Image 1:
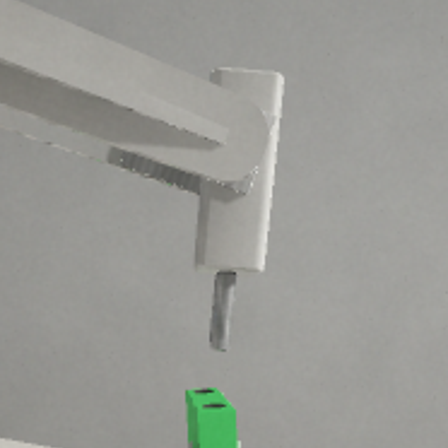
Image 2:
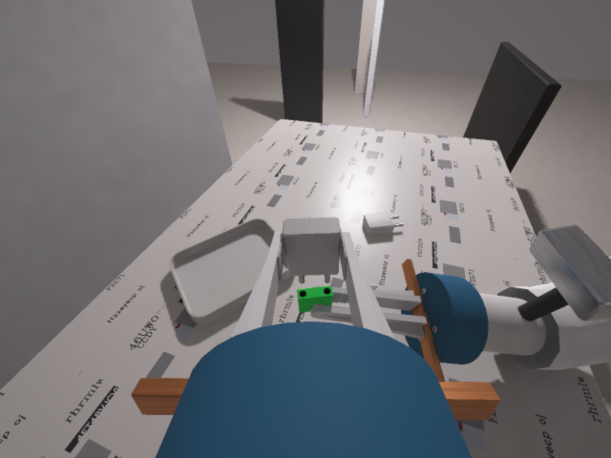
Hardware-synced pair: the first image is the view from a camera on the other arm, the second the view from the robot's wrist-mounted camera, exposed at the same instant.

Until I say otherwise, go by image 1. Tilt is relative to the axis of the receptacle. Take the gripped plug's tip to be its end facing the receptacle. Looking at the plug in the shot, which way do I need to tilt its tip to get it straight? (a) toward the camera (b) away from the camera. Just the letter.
b
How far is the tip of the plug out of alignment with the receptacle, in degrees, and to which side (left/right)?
8 degrees, left
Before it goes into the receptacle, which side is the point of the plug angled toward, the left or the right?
It's angled toward the left.
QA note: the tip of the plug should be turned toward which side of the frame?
Right
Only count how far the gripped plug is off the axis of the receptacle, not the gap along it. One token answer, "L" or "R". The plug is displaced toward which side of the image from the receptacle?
R
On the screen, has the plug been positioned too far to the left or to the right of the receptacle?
It has been positioned too far to the right.
